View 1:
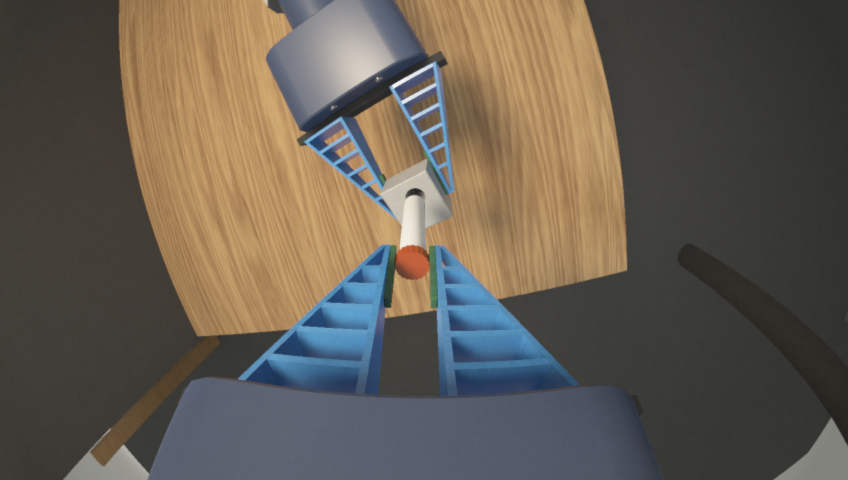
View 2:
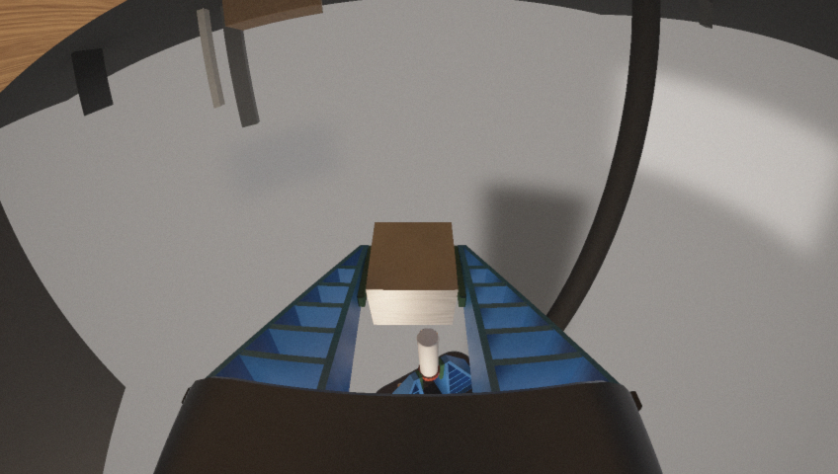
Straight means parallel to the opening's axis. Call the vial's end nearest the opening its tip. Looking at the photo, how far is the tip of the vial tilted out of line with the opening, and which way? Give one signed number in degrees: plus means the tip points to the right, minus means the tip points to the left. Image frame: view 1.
-4°
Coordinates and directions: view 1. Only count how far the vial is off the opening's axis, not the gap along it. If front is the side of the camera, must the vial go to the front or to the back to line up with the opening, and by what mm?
To the back, 7 mm.
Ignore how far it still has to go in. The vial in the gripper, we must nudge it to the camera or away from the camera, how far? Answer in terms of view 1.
Away from the camera, 7 mm.
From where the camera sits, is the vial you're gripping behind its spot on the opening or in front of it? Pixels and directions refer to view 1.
In front
